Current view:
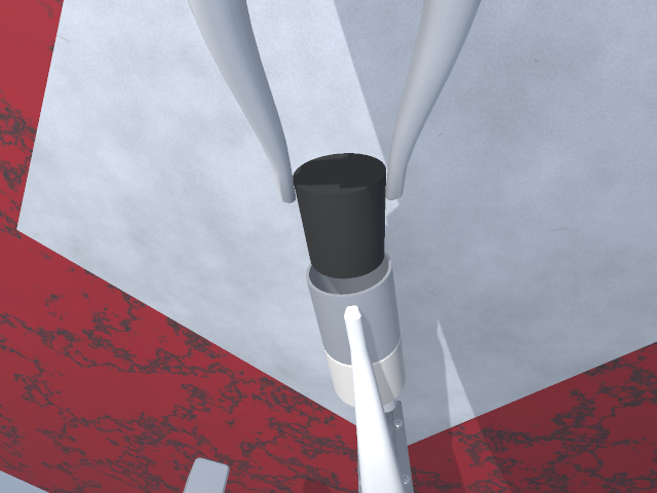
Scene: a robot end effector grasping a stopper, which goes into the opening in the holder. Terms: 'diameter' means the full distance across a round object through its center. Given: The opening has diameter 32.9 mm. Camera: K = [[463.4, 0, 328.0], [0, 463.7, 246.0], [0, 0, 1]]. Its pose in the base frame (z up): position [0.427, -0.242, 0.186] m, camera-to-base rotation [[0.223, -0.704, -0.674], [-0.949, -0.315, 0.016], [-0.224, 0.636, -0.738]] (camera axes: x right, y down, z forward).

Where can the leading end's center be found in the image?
(347, 255)

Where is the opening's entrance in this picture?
(348, 268)

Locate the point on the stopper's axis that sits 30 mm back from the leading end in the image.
(340, 190)

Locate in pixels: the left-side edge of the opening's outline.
(309, 275)

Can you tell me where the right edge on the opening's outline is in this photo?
(388, 260)

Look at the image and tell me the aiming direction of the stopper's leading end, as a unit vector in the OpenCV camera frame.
[0.10, 0.82, 0.56]

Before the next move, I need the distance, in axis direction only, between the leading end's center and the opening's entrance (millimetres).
4 mm

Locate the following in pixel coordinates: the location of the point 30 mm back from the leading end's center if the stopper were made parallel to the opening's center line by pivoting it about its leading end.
(335, 191)

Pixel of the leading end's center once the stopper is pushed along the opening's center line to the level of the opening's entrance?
(348, 262)

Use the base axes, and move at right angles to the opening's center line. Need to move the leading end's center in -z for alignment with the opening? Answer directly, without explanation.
no

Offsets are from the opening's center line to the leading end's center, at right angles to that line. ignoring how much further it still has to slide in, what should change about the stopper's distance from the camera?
make it closer

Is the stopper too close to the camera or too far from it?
Too far

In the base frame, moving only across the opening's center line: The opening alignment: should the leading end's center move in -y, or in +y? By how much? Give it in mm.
-y, 1 mm

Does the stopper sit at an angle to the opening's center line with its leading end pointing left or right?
left

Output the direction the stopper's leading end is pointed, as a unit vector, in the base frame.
[-0.93, -0.35, 0.09]

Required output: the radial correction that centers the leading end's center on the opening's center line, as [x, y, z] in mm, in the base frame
[0.6, -0.6, 3.8]
